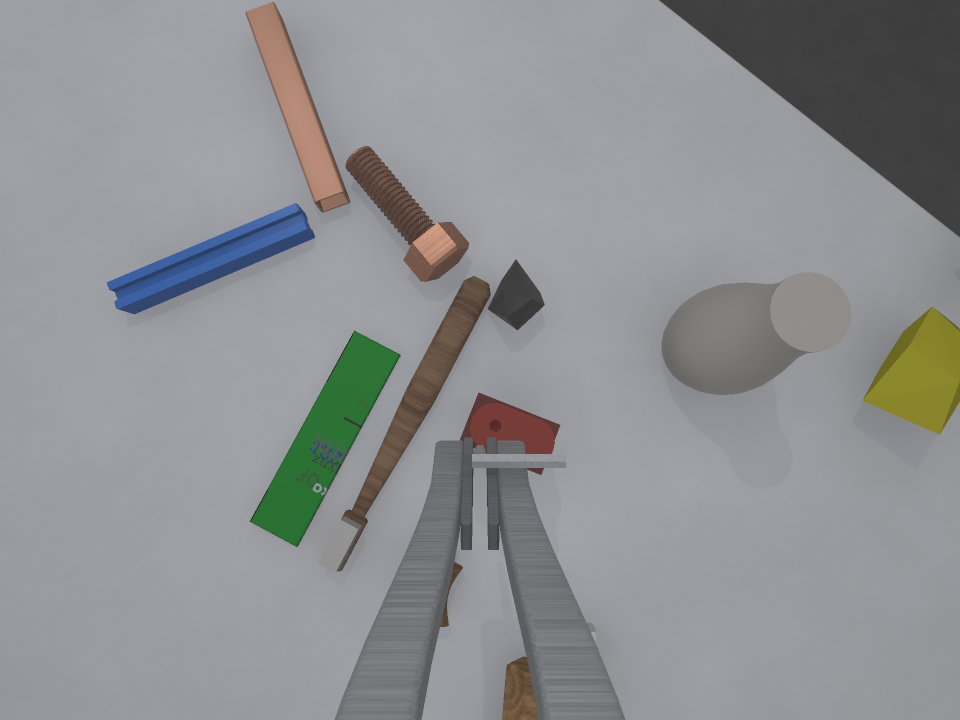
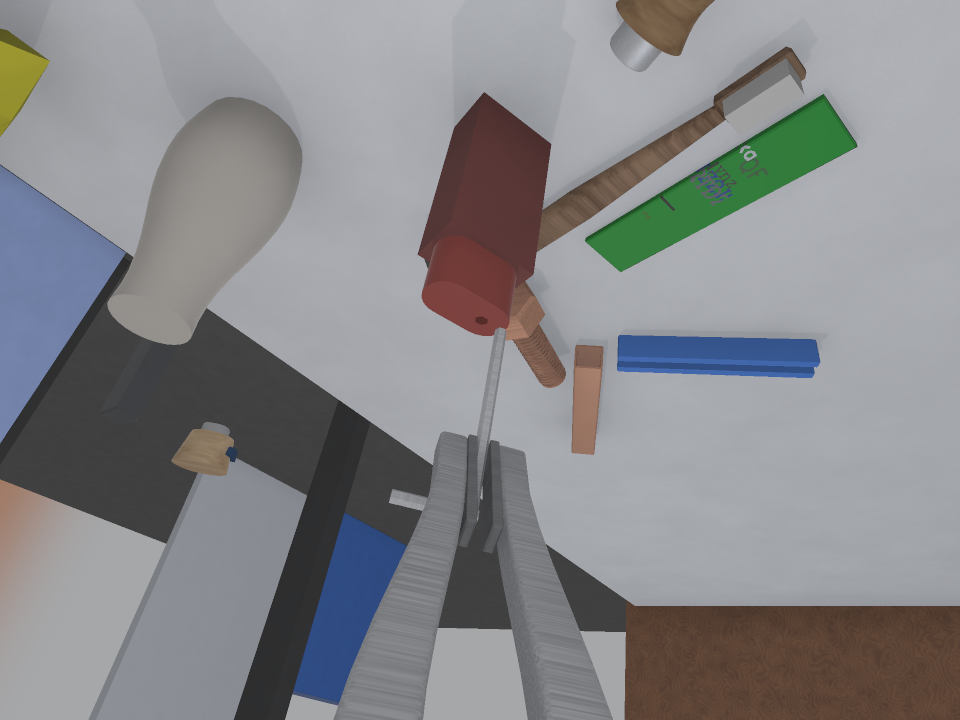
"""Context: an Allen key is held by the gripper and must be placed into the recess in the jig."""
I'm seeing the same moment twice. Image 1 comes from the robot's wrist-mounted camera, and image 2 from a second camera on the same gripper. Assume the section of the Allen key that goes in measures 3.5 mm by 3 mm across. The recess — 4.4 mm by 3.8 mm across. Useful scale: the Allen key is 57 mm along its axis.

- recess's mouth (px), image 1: (495, 425)
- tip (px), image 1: (480, 449)
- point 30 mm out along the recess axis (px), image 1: (498, 426)
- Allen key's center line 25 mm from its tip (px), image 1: (480, 453)
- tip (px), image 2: (500, 330)
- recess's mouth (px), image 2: (481, 320)
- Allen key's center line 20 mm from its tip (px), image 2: (491, 389)
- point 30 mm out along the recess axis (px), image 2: (465, 405)
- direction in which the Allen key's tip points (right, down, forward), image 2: [0.15, -0.82, 0.56]
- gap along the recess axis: 7.4 mm
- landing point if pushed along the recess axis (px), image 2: (504, 310)
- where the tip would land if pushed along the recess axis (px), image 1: (480, 448)
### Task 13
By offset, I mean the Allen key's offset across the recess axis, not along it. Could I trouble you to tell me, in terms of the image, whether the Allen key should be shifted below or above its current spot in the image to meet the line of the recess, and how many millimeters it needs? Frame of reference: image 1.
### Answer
Above, 7.5 mm
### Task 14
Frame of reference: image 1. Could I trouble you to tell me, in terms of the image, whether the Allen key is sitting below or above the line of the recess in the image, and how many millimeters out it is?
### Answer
Below, 7.5 mm
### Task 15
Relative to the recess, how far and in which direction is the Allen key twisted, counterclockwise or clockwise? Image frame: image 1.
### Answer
It's twisted 21.7° counterclockwise.
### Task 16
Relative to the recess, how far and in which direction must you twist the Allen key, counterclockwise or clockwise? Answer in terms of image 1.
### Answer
Twist it 21.7° clockwise.
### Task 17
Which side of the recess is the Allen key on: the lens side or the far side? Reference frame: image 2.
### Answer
the lens side
